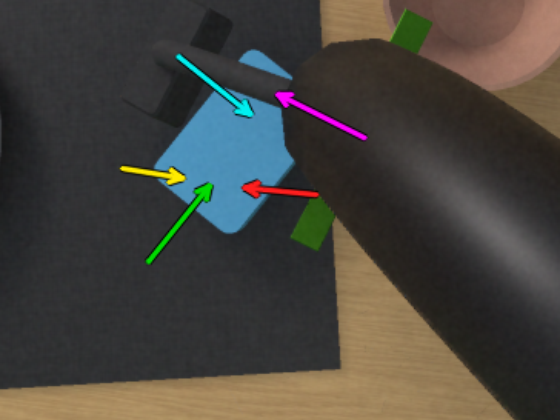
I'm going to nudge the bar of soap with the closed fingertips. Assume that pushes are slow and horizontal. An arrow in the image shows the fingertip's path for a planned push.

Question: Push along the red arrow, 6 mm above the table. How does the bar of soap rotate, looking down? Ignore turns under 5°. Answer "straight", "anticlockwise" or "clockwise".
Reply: clockwise
